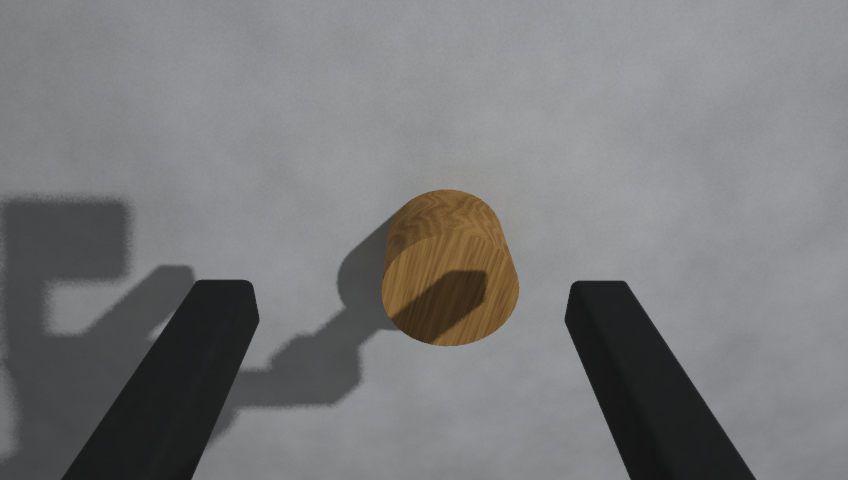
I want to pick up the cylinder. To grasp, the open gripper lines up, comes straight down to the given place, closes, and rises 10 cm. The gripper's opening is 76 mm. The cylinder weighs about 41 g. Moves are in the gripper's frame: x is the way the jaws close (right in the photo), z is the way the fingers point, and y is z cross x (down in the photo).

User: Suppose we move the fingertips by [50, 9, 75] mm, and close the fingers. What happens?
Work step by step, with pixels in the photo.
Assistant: Open fingertips: [444, 204] and [637, 205]
Their height above the table: 6 mm
Way in: a finger hits the cylinder at [410, 258].
Answer: A finger hits the cylinder on the way in.

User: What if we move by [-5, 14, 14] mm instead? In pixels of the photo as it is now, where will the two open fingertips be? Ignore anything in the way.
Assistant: [262, 313] and [530, 313]

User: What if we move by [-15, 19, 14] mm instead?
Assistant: [229, 326] and [493, 326]

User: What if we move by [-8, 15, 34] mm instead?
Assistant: [268, 276] and [505, 276]

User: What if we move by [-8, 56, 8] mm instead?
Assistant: [265, 431] and [505, 430]
